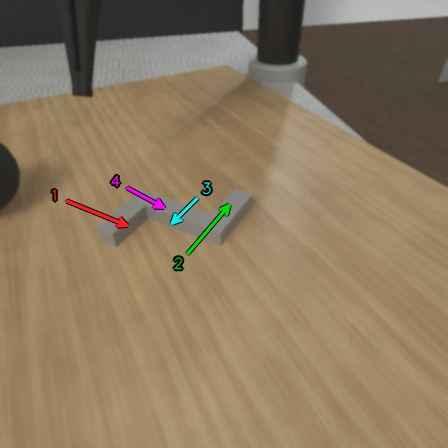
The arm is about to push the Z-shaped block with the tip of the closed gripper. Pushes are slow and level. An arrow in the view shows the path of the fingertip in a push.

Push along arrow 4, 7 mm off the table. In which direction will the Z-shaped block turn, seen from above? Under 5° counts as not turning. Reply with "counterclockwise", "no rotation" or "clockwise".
no rotation

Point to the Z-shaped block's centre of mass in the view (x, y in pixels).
(179, 216)
